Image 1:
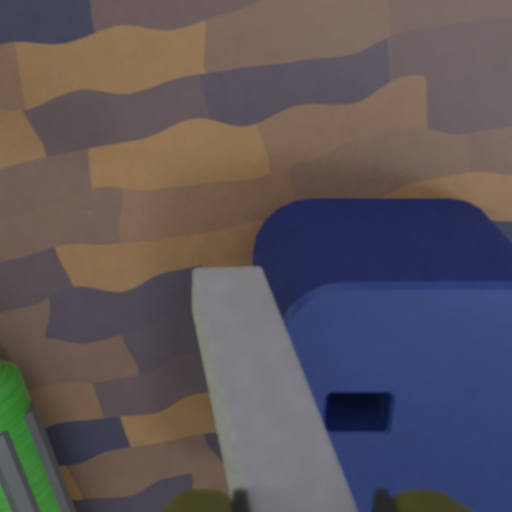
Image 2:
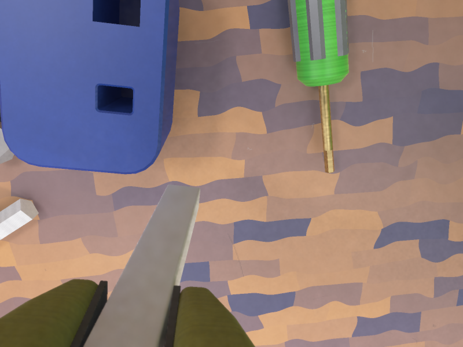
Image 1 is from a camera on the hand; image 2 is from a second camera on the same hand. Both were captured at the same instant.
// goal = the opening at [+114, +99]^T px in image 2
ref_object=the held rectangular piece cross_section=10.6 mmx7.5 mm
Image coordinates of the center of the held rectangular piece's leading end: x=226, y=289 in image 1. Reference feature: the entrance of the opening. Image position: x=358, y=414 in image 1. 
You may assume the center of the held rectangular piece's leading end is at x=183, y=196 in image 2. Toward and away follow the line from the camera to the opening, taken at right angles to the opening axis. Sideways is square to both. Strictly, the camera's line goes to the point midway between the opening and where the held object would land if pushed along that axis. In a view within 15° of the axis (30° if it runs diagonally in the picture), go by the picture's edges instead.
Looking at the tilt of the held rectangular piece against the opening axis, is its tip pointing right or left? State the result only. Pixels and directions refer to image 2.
Right
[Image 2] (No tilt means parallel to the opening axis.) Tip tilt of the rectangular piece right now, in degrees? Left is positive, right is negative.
-4°
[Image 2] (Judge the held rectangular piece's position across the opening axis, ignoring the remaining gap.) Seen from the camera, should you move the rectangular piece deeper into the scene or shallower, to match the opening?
Shallower
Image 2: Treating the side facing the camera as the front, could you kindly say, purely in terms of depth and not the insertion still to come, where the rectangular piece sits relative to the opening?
Behind it
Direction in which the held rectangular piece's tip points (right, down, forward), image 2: [0.02, -0.30, 0.95]
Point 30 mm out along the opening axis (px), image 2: x=85, y=115
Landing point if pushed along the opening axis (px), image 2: x=184, y=188
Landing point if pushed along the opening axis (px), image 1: x=223, y=268
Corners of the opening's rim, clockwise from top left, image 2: x=97, y=85, x=132, y=88, x=132, y=113, x=97, y=110
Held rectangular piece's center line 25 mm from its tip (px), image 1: x=252, y=375
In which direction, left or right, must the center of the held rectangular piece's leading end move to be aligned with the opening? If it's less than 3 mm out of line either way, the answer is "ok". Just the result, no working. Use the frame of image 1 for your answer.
Right
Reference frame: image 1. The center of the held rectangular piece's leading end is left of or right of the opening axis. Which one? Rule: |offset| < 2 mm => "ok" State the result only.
Left
